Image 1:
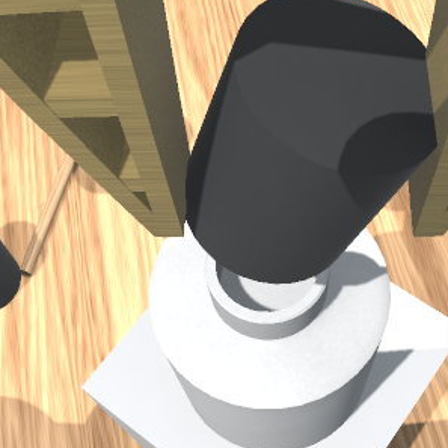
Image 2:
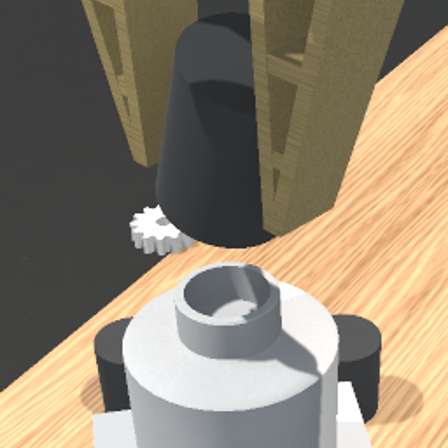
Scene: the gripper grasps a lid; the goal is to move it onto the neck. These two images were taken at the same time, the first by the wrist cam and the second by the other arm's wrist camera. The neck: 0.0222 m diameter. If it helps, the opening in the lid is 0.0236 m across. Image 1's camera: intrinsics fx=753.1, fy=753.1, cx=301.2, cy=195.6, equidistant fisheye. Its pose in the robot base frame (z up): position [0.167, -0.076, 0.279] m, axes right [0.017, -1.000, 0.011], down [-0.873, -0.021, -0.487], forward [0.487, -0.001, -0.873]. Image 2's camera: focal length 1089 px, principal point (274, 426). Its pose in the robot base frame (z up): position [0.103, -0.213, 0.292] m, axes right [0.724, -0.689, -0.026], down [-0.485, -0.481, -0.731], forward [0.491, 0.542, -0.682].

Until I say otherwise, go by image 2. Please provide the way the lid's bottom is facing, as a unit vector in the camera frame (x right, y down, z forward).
[-0.19, 0.55, 0.81]
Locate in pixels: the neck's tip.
(227, 291)
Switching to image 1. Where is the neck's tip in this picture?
(267, 263)
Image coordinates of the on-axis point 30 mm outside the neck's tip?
(260, 176)
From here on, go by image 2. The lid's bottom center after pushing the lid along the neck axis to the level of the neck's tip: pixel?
(230, 292)
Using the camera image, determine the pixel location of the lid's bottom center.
(224, 198)
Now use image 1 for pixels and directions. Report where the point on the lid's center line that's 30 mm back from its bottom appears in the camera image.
(340, 84)
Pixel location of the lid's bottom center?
(268, 201)
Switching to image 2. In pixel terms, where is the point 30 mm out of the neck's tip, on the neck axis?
(218, 161)
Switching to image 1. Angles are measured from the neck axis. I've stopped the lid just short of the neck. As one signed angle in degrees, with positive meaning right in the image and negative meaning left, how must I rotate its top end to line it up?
-17.8°
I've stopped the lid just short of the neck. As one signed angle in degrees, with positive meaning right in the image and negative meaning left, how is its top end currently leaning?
17.8°
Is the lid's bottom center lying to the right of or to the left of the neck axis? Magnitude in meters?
Right, 0.001 m
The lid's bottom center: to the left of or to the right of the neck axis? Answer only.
Right
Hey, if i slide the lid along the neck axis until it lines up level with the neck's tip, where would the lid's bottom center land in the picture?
(272, 262)
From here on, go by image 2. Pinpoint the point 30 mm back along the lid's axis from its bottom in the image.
(251, 71)
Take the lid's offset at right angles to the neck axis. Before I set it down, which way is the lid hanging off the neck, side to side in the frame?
Right
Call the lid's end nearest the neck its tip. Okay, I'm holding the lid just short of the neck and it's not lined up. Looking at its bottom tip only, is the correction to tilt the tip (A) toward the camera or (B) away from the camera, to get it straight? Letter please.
A
